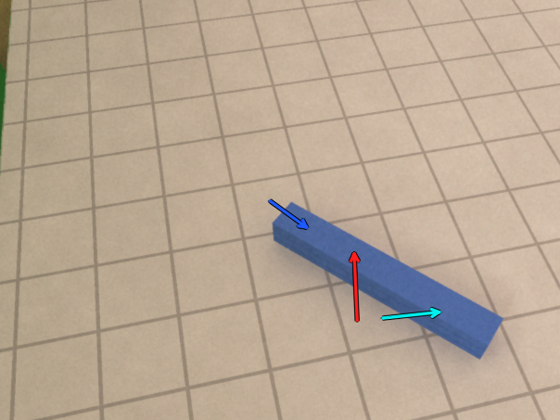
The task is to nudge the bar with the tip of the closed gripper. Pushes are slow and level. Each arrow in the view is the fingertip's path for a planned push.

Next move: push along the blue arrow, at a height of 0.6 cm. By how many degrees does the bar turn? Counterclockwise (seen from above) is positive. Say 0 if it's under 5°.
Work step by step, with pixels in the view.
The push goes from [270, 201] to [306, 227].
In the view, it goes mostly right.
The center of mass is at [380, 276].
The push's line passes through the center of mass.
Pushing right, through the center of mass, slides it with almost no turn.
Answer: 0
